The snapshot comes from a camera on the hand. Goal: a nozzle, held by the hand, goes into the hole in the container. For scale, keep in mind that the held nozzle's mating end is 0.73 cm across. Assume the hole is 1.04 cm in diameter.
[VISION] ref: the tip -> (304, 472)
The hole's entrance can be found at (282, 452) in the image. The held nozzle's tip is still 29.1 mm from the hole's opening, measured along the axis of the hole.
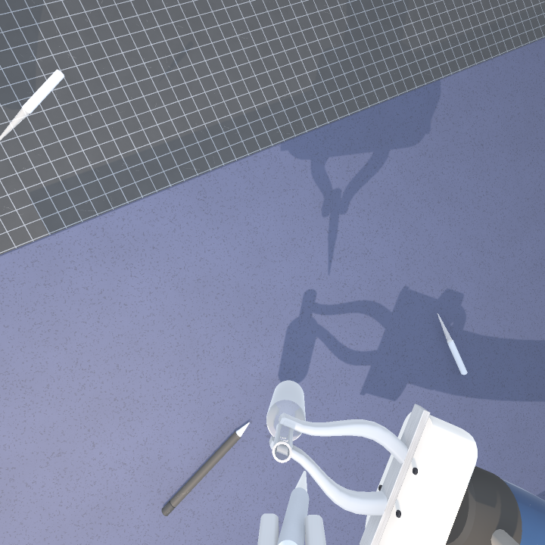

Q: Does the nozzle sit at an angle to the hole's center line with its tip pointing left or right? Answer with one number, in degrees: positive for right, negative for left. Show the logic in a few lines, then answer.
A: Tip at (304, 472)
50 mm back along its center line: (299, 501)
If it were straight, that would be at (306, 525)
The difference has a component of 8.5 px left
At about 2.25 px/mm, that's 8.5 / 2.25 = 3.8 mm
Its tail end leans asin(3.8 / 50) = 4° that way, so its tip points right
Answer: 4
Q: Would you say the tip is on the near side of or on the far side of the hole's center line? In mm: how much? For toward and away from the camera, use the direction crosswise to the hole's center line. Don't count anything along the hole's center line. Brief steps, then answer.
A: Tip at (304, 472), hole at (282, 452)
Gap along the axis ≈ 29.1 mm
Pushed straight in, it lands at (304, 451)
Its miss has a component of 2.3 px to the near side
Scale that way ≈ 1.55 px/mm
Offset = 2.3 / 1.55 = 1.5 mm
Answer: 1.5 mm to the near side
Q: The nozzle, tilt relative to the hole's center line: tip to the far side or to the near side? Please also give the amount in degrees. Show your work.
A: If it were straight, the nozzle would be seen about 24° from end-on
It's seen about 14° from end-on
Its tail end leans 24 - 14 = 10° to the near side, so its tip points to the far side
Answer: 10° to the far side
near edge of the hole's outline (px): (282, 444)
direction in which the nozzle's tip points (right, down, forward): [0.15, 0.30, 0.94]
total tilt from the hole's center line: 11°
